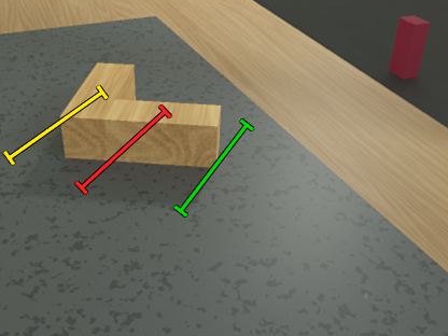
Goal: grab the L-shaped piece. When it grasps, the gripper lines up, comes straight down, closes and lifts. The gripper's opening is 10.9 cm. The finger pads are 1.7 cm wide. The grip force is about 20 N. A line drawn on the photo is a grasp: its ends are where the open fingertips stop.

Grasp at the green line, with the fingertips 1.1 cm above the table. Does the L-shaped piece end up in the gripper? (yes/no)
no
